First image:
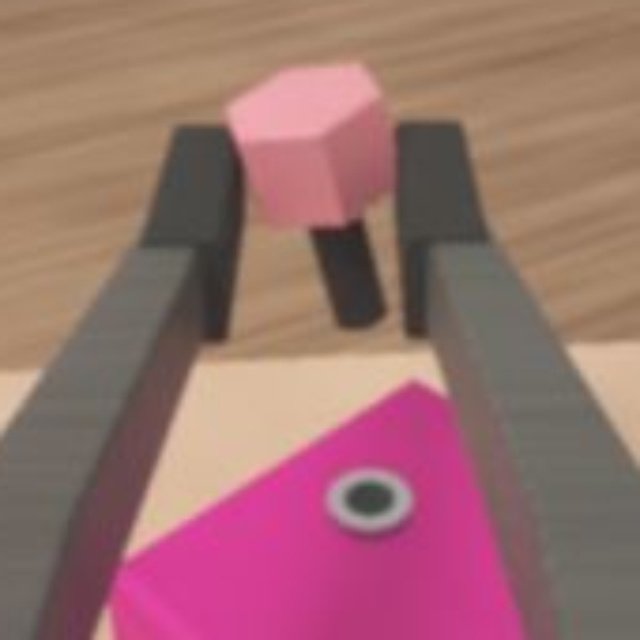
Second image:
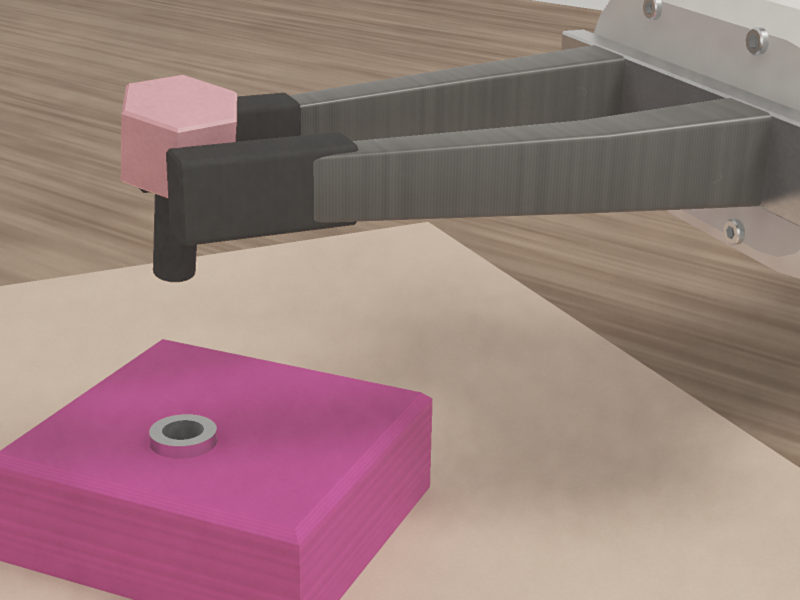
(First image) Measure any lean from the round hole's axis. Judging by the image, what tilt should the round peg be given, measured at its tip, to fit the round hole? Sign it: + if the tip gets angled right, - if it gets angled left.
-12°
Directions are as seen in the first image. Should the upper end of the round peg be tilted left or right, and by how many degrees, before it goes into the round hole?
Right, 12 degrees
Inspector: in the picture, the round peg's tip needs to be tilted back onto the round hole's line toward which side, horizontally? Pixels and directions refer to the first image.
Left
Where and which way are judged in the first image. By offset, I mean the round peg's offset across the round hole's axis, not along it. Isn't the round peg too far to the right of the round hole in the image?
No
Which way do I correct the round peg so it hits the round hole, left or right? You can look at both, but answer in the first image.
right
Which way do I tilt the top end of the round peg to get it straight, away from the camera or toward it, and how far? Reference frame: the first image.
Away from the camera, 2 degrees
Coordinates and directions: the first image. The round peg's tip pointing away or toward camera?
away
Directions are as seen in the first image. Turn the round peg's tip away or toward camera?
toward
